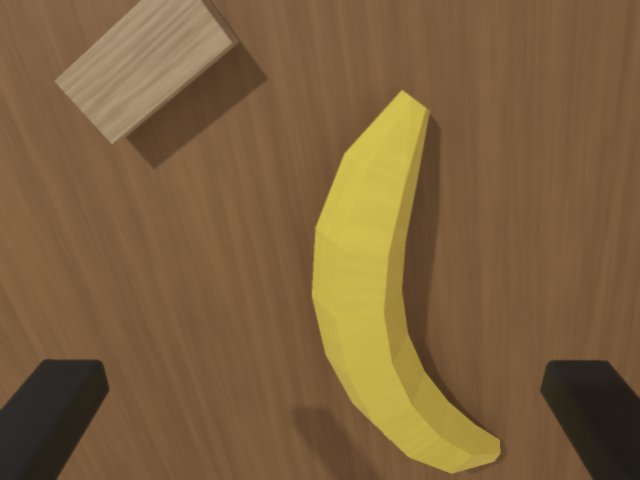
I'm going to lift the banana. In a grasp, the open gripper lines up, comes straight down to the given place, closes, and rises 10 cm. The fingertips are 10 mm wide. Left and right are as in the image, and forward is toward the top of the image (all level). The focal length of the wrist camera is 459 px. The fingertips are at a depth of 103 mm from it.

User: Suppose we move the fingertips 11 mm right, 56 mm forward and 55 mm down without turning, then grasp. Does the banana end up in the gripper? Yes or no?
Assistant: No
